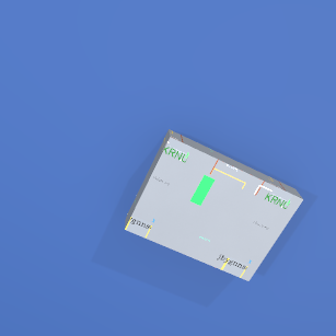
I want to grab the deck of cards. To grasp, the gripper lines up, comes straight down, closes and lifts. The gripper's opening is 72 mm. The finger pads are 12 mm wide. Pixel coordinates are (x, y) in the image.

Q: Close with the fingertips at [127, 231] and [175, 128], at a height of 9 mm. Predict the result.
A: It's held firmly, and lifts cleanly.
